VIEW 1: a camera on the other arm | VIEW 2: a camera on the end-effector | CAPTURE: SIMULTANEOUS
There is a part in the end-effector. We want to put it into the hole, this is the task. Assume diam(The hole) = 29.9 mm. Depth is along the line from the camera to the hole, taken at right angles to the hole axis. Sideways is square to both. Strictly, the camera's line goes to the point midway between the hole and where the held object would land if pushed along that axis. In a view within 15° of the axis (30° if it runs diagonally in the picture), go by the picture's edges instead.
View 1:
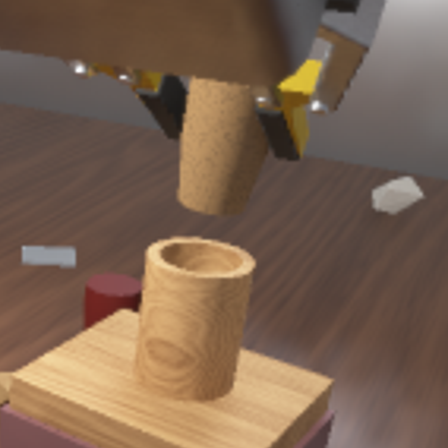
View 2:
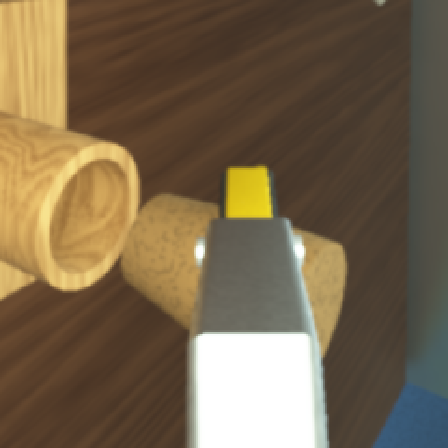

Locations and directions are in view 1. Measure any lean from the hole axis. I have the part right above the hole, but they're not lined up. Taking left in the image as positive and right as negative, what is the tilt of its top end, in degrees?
-4°
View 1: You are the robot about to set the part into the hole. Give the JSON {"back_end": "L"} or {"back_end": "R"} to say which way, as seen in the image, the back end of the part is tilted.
{"back_end": "R"}
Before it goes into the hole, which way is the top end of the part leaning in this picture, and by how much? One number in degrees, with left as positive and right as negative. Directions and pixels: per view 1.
-4°
